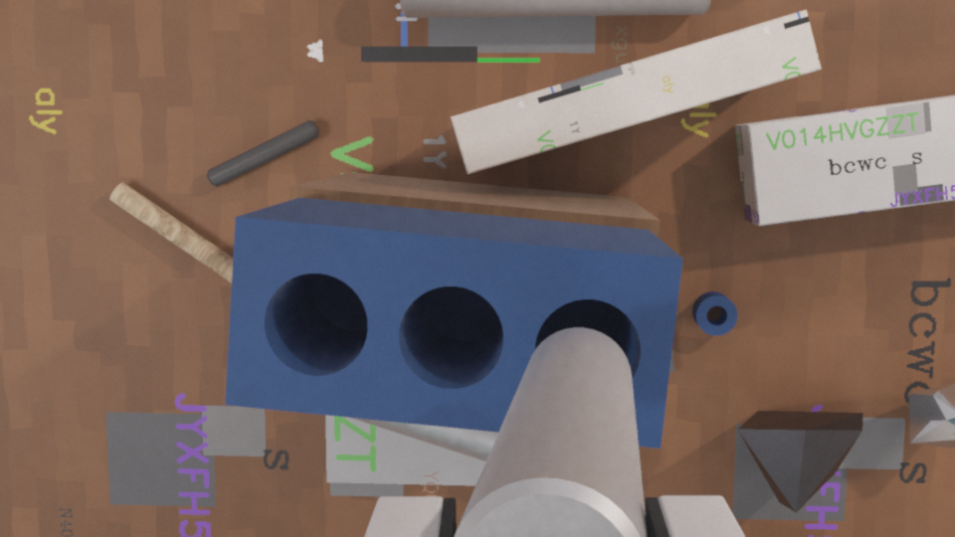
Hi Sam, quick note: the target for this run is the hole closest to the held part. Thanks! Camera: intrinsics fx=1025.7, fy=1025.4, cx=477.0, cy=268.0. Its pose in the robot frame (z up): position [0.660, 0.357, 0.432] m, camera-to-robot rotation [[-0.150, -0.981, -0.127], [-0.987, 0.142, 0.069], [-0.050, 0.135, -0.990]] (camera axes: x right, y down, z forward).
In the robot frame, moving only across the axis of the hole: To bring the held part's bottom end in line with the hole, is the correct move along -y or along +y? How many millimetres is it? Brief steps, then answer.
Move right ≈ 2.8 mm, along [-0.15, -0.99, 0.00]
Move toward the bottom of the picture ≈ -3.2 mm, along [-0.99, 0.15, 0.00]
y: 2.8 × -0.99 + -3.2 × 0.15 = -3.3 mm
=> -y, 3.3 mm
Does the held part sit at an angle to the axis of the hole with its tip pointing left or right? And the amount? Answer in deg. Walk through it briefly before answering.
Tip at [579, 378]
50 mm back along its center line: [570, 431]
If it were straight, that would be at [591, 442]
The difference has a component of 21.4 px left
At about 5.36 px/mm, that's 21.4 / 5.36 = 4.0 mm
Its rear end leans asin(4.0 / 50) = 5° that way, so its tip points right
=> right, 5 degrees
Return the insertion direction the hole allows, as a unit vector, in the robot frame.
[0.00, 0.00, -1.00]
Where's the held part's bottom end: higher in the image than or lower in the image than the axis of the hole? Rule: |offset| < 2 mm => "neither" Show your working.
Tip at [579, 378], hole at [587, 351]
Gap along the axis ≈ 15.3 mm
Pushed straight in, it lands at [576, 363]
Its miss has a component of 12.4 px toward the bottom of the picture
Scale that way ≈ 3.92 px/mm
Offset = 12.4 / 3.92 = 3.2 mm
=> lower
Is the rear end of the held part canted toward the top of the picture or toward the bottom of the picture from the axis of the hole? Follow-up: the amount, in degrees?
up, 2 degrees
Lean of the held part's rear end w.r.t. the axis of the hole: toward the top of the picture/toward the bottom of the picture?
up
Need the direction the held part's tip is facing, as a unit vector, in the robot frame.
[-0.05, -0.07, -1.00]
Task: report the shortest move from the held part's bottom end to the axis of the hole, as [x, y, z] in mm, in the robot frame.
[2.7, -3.3, 0.0]
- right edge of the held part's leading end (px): [625, 379]
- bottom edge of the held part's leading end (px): [578, 422]
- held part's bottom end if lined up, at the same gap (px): [591, 365]
